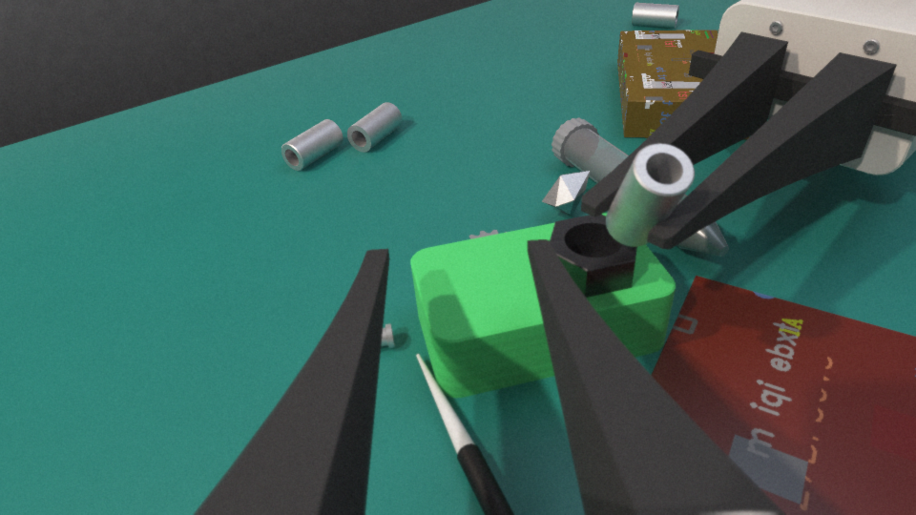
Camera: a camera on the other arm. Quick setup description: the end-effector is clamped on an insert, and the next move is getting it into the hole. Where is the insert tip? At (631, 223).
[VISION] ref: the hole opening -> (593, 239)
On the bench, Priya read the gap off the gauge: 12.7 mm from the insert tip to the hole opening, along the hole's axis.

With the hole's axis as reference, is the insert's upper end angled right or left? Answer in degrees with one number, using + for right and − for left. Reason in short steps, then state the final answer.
Leading end at (631, 223)
30 mm back along its center line: (662, 172)
If it were straight, that would be at (643, 135)
The difference has a component of 21.3 px right
At about 3.8 px/mm, that's 21.3 / 3.8 = 5.6 mm
Its upper end leans asin(5.6 / 30) = 11° that way, so its leading end points left
So: 11
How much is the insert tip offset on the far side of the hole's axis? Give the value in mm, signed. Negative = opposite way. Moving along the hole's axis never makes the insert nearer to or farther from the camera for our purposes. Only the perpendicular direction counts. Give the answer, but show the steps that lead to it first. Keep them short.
Leading end at (631, 223), hole at (593, 239)
Gap along the axis ≈ 12.7 mm
Pushed straight in, it lands at (627, 254)
Its miss has a component of 12.0 px closer to the camera
Scale that way ≈ 1.83 px/mm
Offset = 12.0 / 1.83 = 6.6 mm
So: -6.6
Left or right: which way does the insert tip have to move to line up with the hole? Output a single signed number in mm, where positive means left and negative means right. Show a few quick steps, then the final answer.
Leading end at (631, 223), hole at (593, 239)
Gap along the axis ≈ 12.7 mm
Pushed straight in, it lands at (627, 254)
Its miss has a component of 35.4 px right
Scale that way ≈ 3.11 px/mm
Offset = 35.4 / 3.11 = 11.4 mm
So: 11.4
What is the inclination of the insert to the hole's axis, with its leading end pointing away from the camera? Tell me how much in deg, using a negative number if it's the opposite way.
26
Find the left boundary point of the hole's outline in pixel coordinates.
(564, 236)
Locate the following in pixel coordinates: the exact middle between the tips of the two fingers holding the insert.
(620, 224)
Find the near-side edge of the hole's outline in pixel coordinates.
(590, 257)
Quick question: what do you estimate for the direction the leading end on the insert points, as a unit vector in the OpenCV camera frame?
[-0.02, 0.39, 0.92]
